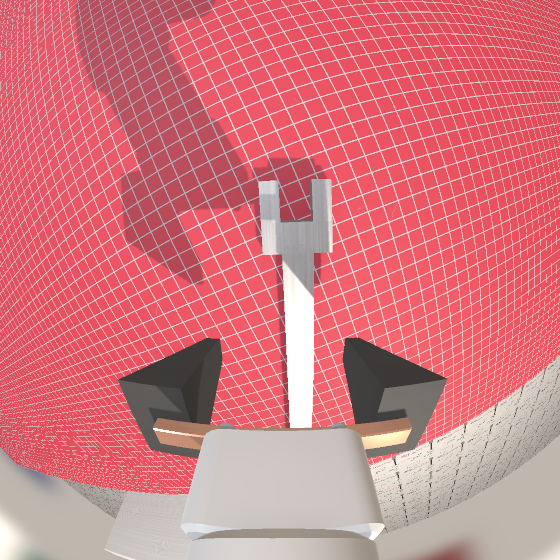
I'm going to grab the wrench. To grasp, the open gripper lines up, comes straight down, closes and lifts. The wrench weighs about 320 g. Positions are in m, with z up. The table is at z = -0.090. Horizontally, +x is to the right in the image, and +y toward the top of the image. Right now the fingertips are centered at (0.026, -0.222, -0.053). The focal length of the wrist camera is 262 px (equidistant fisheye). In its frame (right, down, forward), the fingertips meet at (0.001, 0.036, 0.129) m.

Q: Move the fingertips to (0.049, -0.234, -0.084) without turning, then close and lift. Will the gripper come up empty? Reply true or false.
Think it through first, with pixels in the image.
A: Open fingertips: (268, 338) and (365, 335)
Their height above the table: 0.006 m
Way in: clear.
The fingers overlap it by 0.004 m from their tips.
Width at the pads: 0.017 m
Once gripped, the pads press on it head-on.
Weight: about 320 g
Center of mass: (299, 336), 0.001 m horizontally from the middle of where it's gripped
The pads can hold that.
Answer: false

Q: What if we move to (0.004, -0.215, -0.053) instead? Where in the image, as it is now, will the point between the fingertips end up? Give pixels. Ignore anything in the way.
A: (238, 338)
